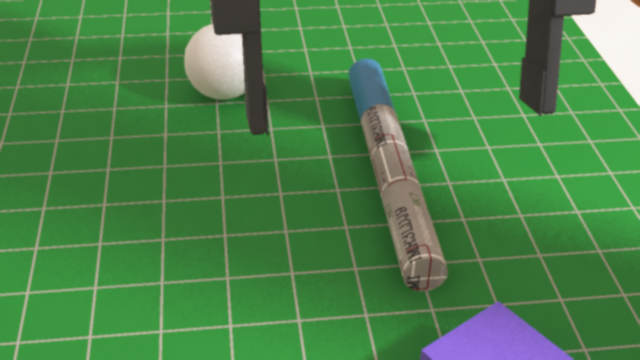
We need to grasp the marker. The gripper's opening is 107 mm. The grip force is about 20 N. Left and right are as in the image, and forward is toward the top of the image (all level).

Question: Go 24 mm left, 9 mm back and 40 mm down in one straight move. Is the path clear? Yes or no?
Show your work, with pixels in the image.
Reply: Path of the gripper's tip: [400, 116] to [336, 208]
Height above the table: 33 mm to -8 mm
After 36 mm, a finger hits the table at [218, 186].
Answer: No
